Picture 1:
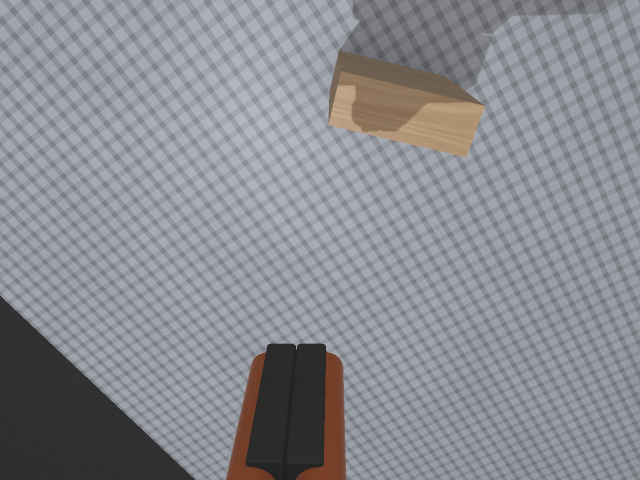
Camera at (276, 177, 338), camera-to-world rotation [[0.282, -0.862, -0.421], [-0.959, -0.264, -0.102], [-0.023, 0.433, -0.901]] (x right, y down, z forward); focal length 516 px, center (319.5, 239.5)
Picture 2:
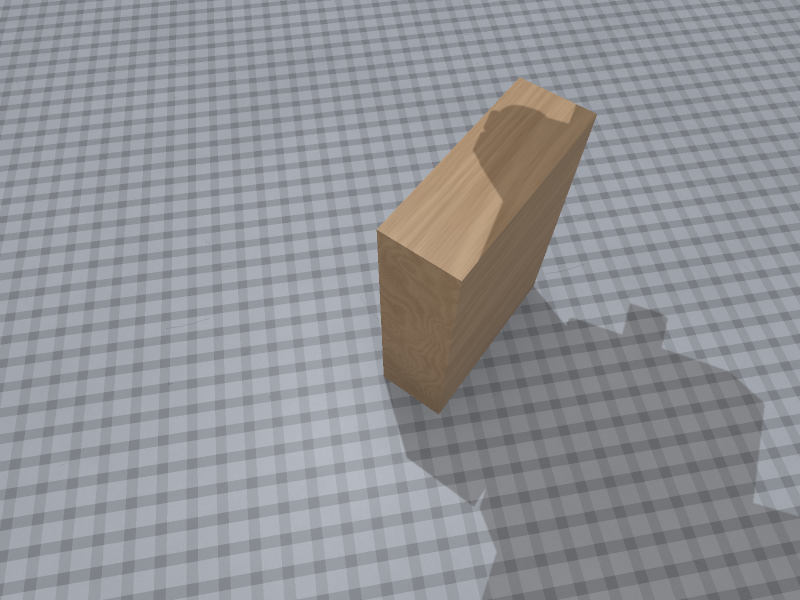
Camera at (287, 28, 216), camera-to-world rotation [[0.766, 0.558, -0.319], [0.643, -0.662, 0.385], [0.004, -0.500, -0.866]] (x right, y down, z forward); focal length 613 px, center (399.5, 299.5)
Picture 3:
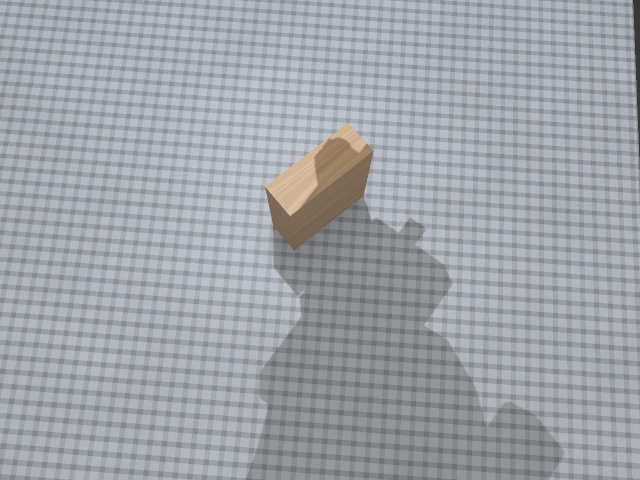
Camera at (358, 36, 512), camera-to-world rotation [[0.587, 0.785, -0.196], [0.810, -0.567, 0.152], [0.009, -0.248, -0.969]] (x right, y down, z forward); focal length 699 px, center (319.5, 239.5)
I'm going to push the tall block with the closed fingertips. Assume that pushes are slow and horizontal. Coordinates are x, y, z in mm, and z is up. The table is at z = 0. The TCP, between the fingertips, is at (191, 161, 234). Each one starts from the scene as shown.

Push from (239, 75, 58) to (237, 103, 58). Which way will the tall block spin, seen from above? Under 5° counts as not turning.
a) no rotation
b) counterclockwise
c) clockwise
a

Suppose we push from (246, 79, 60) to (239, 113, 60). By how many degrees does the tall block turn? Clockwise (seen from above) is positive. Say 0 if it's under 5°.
0
